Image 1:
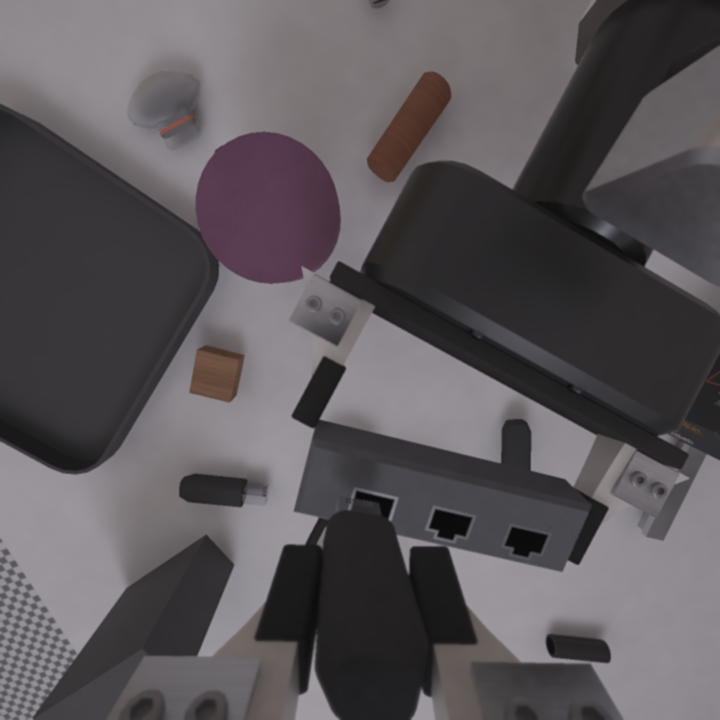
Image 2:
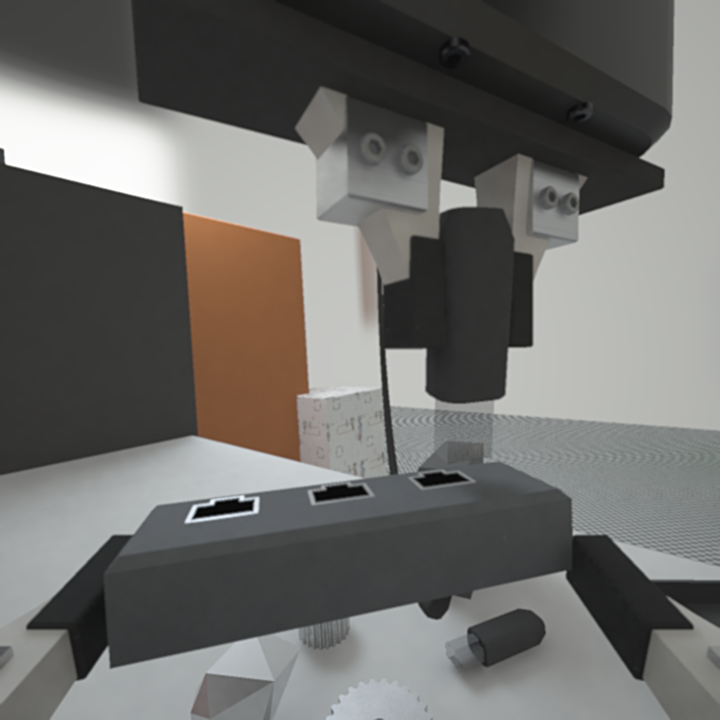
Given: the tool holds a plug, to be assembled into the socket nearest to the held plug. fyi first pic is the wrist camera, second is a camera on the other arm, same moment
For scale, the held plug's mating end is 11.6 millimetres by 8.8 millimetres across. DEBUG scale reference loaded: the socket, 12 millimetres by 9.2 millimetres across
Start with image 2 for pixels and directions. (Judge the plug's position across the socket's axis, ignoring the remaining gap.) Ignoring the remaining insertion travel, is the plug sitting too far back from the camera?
Yes.
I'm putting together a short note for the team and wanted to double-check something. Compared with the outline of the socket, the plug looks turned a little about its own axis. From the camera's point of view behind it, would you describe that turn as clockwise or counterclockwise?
Counterclockwise
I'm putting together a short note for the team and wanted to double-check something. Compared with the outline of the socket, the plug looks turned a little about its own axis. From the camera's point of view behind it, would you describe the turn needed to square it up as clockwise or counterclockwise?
Clockwise
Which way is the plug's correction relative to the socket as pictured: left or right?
Left
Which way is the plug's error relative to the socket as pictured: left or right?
Right
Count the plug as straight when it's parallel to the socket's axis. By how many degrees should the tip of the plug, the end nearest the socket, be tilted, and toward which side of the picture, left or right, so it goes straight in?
4° to the right
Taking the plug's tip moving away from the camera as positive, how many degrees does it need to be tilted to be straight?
-9°
